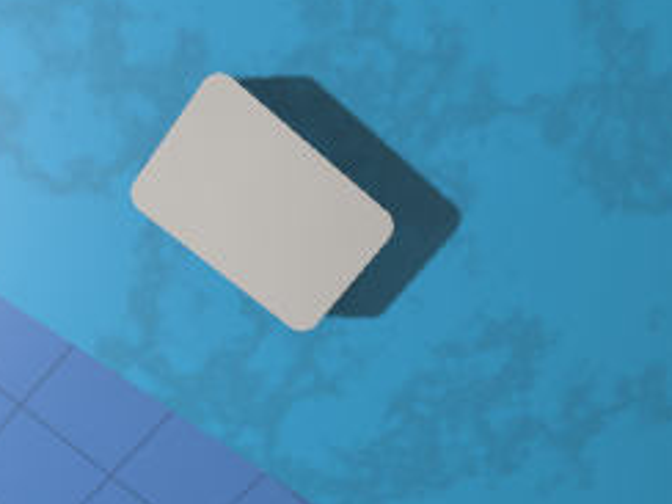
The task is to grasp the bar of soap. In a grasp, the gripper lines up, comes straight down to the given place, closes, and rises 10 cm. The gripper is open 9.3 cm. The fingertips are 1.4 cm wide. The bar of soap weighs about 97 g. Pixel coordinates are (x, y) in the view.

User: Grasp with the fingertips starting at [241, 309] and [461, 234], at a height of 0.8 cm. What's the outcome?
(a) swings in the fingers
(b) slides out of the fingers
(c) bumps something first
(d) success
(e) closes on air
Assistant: b
